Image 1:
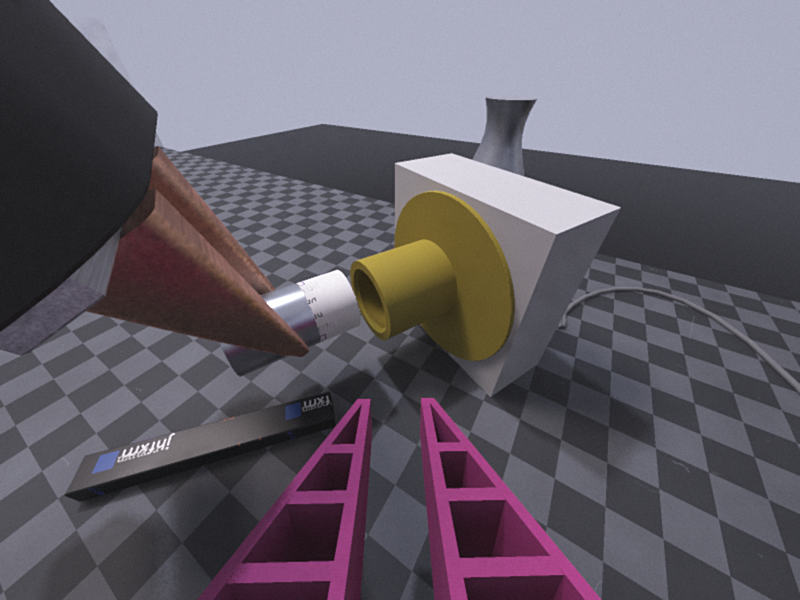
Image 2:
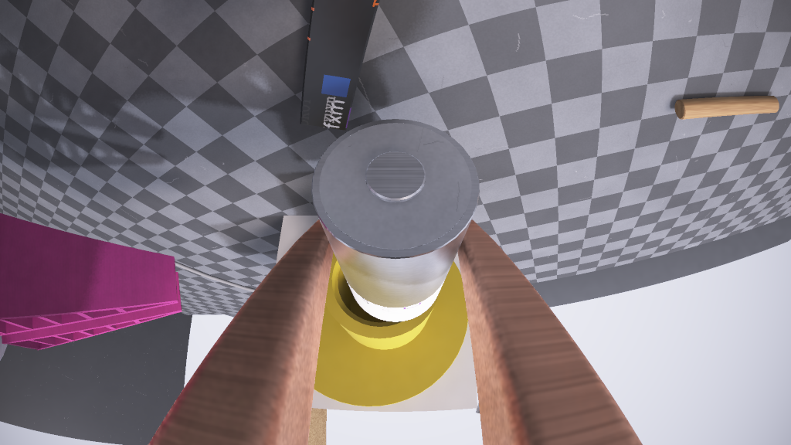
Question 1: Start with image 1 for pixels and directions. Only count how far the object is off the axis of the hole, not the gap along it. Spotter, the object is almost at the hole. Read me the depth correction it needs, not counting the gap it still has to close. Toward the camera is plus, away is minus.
+2.8 mm

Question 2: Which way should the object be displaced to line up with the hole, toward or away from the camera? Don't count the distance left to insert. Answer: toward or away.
toward

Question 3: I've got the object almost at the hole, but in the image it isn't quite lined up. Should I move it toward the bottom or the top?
bottom
